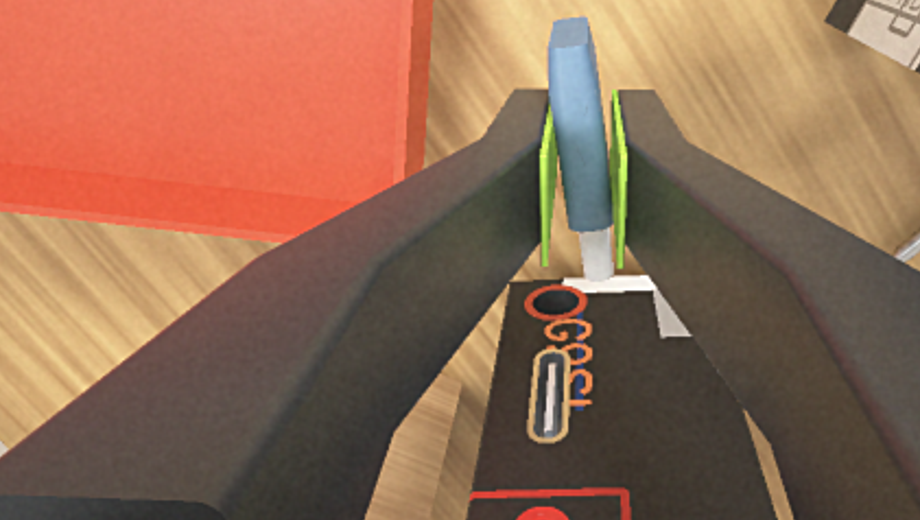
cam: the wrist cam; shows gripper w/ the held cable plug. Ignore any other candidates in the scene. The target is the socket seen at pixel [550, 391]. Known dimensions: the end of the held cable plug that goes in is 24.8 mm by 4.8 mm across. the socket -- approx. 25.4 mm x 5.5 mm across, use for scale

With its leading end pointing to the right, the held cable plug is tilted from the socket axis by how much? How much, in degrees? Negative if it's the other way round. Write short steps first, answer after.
Leading end at (598, 245)
30 mm back along its center line: (576, 86)
If it were straight, that would be at (589, 85)
The difference has a component of 12.7 px to the left
At about 5.95 px/mm, that's 12.7 / 5.95 = 2.1 mm
Its rear end leans asin(2.1 / 30) = 4° that way, so its leading end points to the right
Answer: +4
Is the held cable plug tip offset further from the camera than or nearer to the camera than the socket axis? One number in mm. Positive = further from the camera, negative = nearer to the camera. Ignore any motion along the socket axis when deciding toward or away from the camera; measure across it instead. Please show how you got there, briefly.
Leading end at (598, 245), socket at (550, 391)
Gap along the axis ≈ 35.4 mm
Pushed straight in, it lands at (607, 408)
Its miss has a component of 20.9 px nearer to the camera
Scale that way ≈ 3.48 px/mm
Offset = 20.9 / 3.48 = 6.0 mm
Answer: -6.0
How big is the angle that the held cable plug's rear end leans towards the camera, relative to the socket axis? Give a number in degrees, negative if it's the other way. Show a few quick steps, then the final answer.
Leading end at (598, 245)
30 mm back along its center line: (576, 86)
If it were straight, that would be at (589, 85)
The difference has a component of 0.4 px nearer to the camera
At about 1.59 px/mm, that's 0.4 / 1.59 = 0.3 mm
Its rear end leans asin(0.3 / 30) = 1° that way, so its leading end points further from the camera
Answer: +1
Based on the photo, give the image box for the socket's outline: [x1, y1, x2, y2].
[532, 352, 565, 438]
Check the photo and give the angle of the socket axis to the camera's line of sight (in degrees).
51
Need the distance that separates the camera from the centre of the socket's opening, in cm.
15.4 cm
